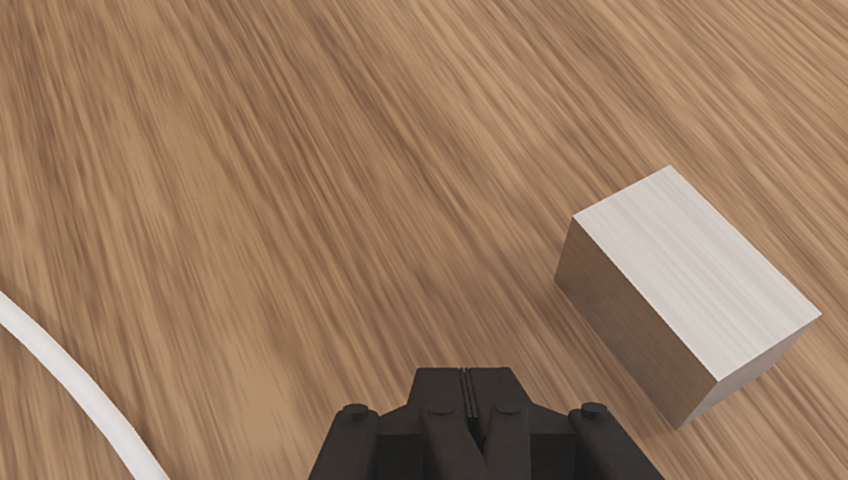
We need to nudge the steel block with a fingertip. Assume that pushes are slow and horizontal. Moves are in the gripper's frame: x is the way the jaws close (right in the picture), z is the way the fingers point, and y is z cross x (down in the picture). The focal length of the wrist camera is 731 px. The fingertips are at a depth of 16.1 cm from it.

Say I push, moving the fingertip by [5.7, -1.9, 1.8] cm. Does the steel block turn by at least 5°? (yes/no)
yes
